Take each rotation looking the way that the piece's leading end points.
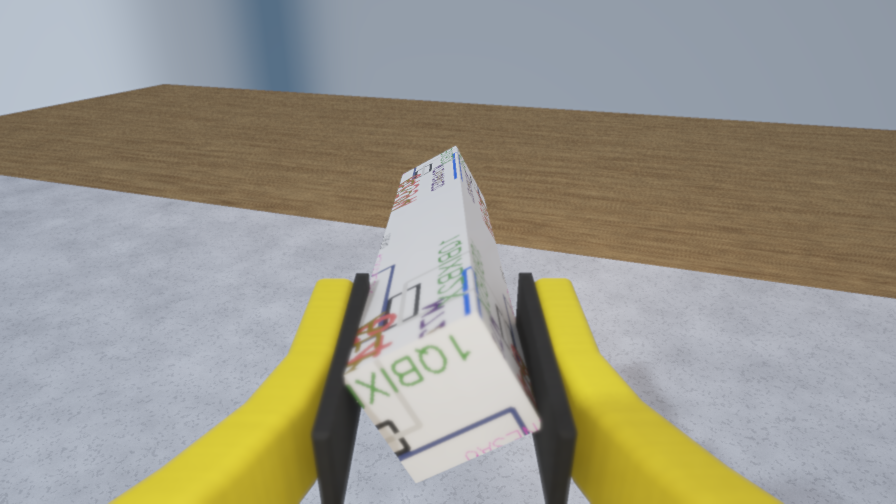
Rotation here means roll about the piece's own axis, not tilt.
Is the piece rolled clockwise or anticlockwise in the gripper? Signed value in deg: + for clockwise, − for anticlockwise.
-28.4
